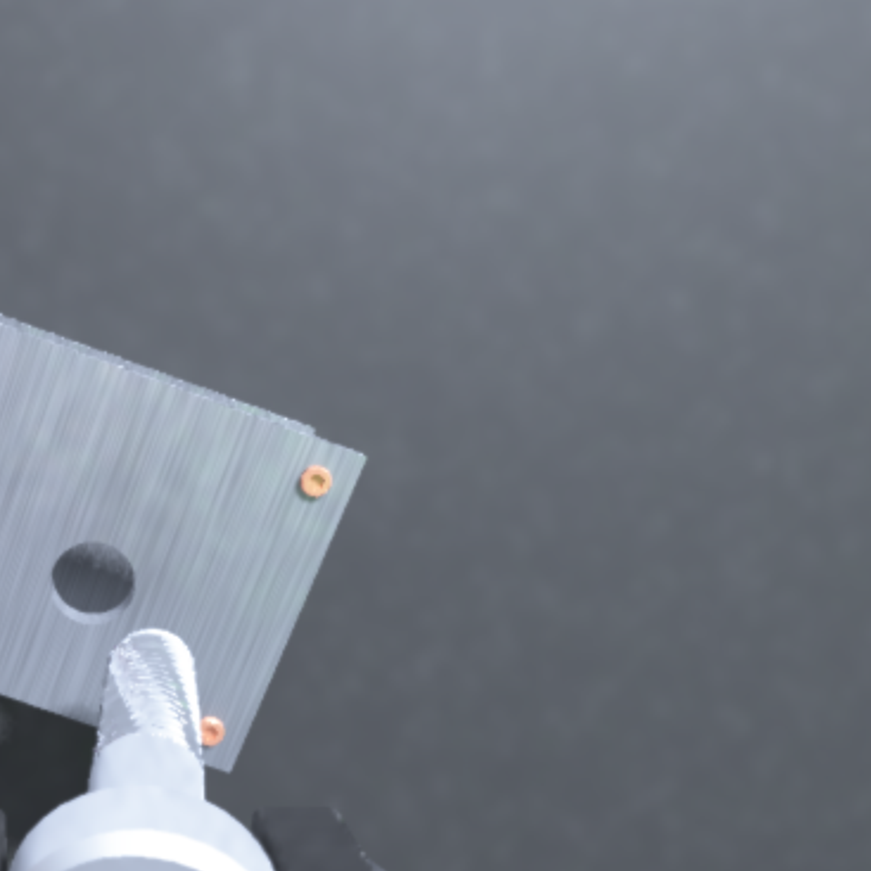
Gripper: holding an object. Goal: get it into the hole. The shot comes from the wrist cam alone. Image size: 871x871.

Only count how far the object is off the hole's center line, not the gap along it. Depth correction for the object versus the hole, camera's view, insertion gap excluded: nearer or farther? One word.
nearer
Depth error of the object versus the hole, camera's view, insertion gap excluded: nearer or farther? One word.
farther
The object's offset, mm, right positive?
7.7 mm
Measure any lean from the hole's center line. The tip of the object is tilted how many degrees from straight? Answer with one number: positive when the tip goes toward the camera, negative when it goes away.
+2.3°
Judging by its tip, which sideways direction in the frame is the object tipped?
Right
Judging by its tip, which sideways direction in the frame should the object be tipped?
Left
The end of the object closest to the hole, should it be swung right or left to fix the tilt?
It should be swung left.
